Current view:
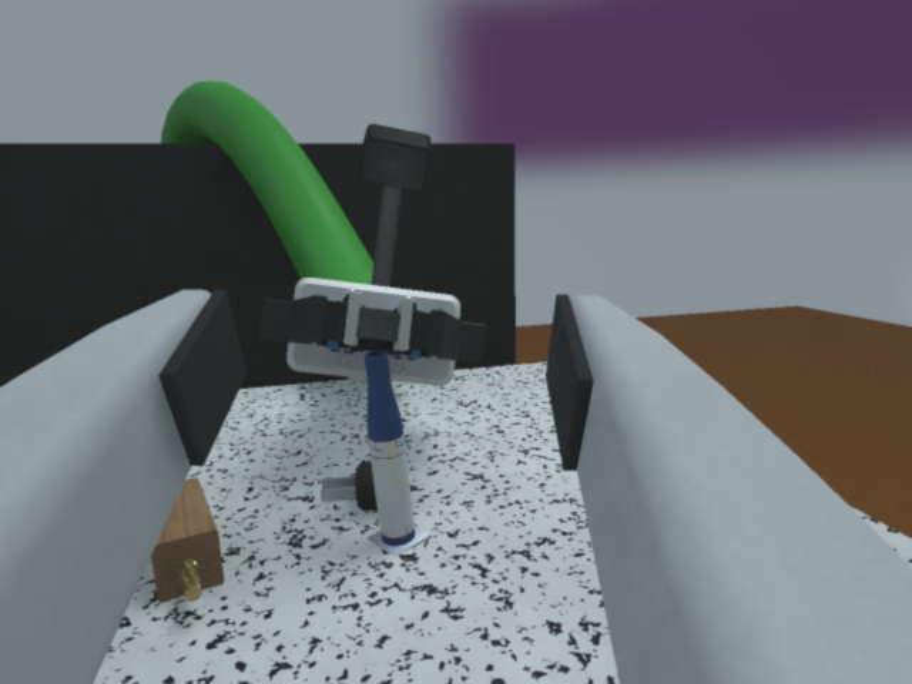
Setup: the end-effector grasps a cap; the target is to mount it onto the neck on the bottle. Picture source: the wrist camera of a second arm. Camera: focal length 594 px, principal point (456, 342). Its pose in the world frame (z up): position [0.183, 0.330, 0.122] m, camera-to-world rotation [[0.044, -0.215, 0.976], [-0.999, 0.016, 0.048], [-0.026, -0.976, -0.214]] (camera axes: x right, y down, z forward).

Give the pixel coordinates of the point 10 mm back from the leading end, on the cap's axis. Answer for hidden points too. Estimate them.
(379, 316)
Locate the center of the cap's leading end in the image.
(376, 339)
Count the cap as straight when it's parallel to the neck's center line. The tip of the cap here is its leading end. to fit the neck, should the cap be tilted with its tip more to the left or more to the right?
right
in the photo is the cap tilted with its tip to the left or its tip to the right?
left
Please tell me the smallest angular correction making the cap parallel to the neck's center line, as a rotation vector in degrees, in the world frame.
[-10, -19, 0]
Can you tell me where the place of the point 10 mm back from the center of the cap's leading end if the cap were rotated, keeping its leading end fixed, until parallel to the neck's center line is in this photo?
(374, 317)
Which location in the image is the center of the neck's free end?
(375, 354)
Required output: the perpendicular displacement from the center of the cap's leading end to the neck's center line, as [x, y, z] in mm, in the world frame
[-4.4, 0.4, -0.3]
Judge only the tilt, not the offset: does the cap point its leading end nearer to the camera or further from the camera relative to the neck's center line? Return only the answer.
Nearer
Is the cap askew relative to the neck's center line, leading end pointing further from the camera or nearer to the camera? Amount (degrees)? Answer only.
16.7 deg nearer
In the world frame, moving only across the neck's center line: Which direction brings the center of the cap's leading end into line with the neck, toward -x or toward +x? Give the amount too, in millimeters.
4 mm -x
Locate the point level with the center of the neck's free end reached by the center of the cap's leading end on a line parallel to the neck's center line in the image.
(378, 351)
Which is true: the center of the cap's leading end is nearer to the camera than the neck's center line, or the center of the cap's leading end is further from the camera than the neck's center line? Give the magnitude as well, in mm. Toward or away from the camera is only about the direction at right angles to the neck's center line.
Unclear from this view: somewhere between 0 mm and 10 mm further. A closer look or another angle would help.
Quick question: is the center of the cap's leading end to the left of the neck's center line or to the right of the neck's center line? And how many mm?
1 mm right
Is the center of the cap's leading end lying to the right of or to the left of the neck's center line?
Right
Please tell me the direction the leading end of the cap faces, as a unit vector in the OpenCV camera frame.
[-0.11, 0.99, -0.05]
